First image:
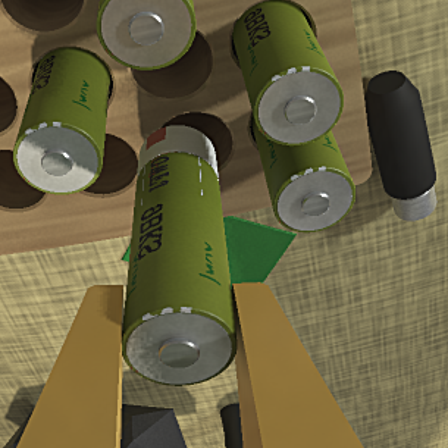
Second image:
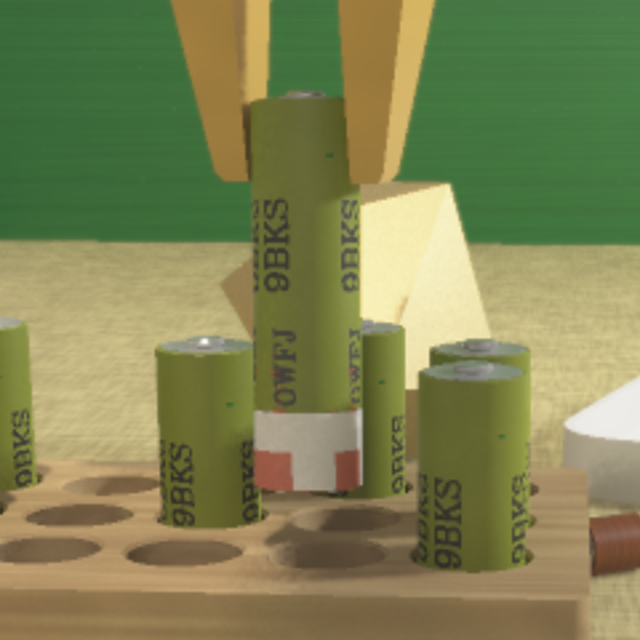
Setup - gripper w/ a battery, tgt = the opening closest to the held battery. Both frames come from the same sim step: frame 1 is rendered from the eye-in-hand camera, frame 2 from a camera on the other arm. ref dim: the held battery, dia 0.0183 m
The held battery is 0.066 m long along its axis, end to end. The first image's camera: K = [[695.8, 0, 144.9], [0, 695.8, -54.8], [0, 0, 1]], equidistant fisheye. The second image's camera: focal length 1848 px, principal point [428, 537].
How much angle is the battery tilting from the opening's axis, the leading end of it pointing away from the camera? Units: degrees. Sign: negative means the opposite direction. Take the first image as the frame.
7

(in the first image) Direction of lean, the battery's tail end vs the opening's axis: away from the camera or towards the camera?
Towards

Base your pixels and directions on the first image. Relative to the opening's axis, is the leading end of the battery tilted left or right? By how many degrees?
Right, 1°

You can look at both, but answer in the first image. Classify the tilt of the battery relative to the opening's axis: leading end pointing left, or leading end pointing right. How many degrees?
Right, 1°

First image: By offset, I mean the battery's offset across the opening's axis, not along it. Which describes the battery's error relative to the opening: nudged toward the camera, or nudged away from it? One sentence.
It's nudged toward the camera.

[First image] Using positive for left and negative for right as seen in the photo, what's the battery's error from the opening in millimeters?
+4.3 mm

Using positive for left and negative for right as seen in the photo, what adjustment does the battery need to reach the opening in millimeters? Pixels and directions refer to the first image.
-4.3 mm
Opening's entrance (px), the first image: [193, 146]
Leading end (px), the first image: [177, 158]
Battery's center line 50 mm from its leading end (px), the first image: [178, 292]
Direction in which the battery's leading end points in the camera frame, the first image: [0.04, -0.19, 0.98]
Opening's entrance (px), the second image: [327, 552]
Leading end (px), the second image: [308, 487]
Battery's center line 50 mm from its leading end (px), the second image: [306, 191]
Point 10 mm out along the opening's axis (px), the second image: [326, 496]
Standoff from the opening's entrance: 10.4 mm
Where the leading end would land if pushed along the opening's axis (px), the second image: [309, 545]
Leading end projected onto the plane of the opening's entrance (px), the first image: [175, 135]
